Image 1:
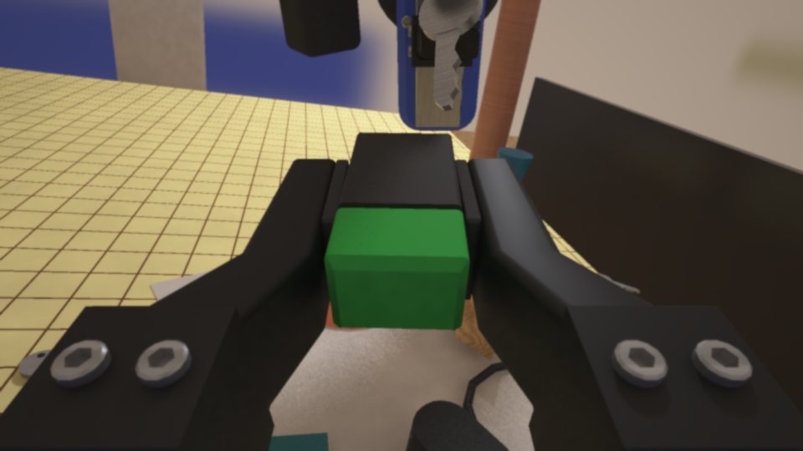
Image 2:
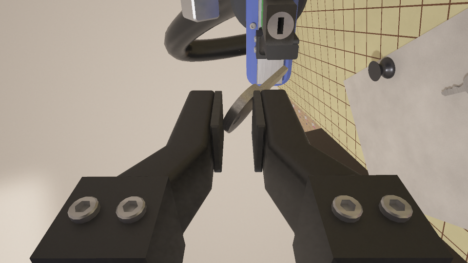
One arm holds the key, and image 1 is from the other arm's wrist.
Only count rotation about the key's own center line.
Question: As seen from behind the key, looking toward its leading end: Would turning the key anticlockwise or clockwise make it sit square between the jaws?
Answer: anticlockwise
